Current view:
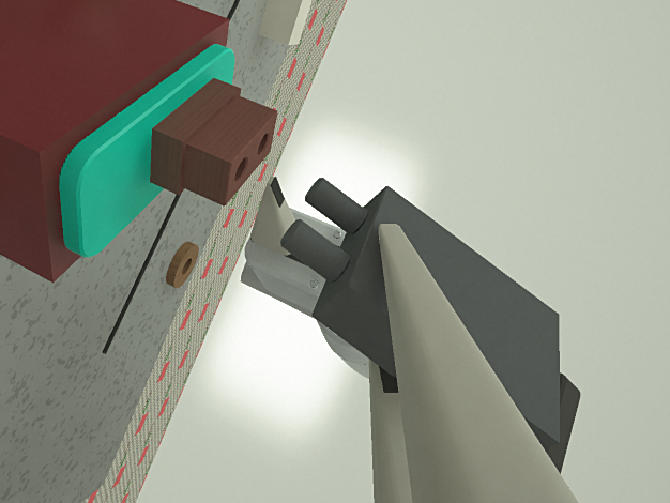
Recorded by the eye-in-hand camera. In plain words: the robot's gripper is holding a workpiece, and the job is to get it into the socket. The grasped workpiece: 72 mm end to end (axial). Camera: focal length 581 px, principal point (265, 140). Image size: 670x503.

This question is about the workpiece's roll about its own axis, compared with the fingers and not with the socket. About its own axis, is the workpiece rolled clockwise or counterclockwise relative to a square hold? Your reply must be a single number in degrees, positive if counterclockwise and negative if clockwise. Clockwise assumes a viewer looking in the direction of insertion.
1
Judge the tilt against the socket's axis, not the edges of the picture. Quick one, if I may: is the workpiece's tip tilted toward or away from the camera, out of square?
Toward
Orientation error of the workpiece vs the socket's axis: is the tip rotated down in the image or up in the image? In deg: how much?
up, 14°
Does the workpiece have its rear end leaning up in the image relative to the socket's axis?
no
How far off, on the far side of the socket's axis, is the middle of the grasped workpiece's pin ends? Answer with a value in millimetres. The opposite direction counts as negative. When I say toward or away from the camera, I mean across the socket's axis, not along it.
-48.9
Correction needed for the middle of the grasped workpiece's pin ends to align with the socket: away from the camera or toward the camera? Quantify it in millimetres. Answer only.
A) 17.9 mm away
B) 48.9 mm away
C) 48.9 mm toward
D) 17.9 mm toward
B
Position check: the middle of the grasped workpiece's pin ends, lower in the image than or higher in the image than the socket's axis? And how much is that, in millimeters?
lower, 8.0 mm
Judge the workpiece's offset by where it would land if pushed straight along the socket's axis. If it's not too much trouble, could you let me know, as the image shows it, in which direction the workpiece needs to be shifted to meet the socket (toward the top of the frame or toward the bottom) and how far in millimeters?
Toward the top of the frame, 8.0 mm
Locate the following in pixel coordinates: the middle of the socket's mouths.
(252, 157)
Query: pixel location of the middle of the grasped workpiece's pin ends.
(301, 208)
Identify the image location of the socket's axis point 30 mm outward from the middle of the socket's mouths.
(335, 191)
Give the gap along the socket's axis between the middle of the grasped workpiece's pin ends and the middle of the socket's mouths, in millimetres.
30.1 mm
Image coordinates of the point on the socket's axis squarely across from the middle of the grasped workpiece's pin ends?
(335, 191)
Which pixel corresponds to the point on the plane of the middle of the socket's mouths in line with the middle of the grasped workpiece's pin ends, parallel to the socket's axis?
(193, 161)
